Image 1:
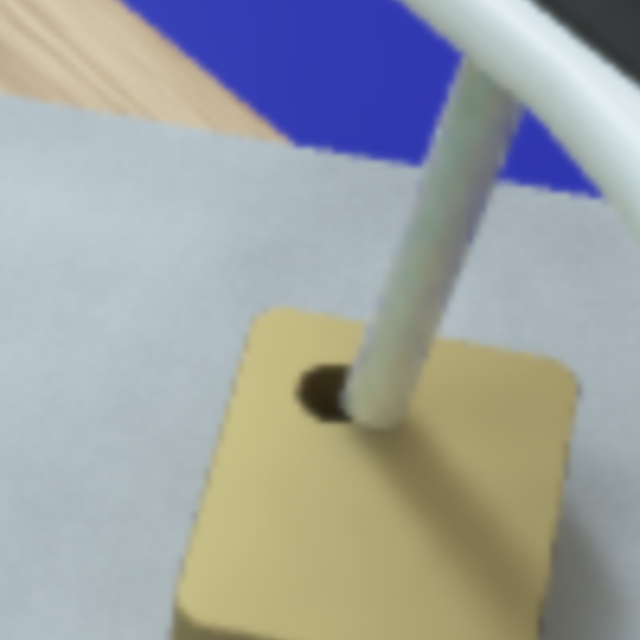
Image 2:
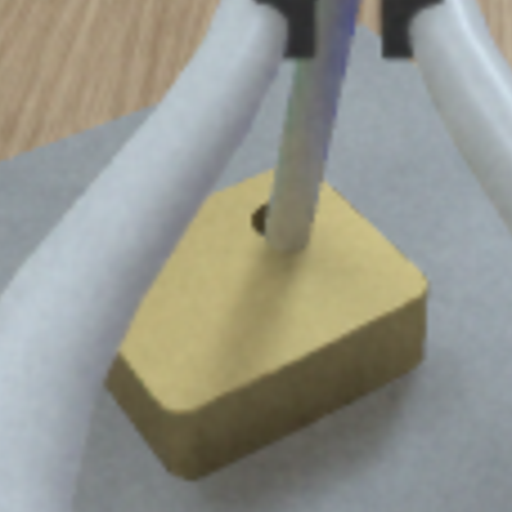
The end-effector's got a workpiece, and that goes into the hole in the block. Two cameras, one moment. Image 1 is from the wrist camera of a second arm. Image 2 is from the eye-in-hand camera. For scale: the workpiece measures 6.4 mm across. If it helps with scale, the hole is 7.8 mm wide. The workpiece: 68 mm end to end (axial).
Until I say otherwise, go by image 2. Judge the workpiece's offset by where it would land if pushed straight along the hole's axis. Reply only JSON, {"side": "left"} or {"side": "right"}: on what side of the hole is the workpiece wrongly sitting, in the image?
{"side": "right"}
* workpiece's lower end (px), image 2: (286, 235)

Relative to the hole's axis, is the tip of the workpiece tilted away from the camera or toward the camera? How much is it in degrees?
away, 1.1°

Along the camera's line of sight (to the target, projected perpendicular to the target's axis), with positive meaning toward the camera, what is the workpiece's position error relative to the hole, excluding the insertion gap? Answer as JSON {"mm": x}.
{"mm": 4}
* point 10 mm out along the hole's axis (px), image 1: (348, 325)
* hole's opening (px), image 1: (335, 393)
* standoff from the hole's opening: 1 mm
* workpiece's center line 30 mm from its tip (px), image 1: (464, 160)

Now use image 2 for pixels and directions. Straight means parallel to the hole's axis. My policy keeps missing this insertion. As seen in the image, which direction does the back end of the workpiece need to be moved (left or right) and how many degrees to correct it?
Left, 9.3 degrees

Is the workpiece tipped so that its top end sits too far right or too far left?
right
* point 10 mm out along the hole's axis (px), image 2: (276, 168)
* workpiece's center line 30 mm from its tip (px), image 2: (319, 71)
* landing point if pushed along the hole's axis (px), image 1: (372, 409)
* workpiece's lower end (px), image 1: (373, 405)
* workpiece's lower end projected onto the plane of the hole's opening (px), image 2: (286, 239)
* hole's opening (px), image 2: (278, 220)

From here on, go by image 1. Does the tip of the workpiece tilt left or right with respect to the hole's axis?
left

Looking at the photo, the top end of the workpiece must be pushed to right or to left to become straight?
left
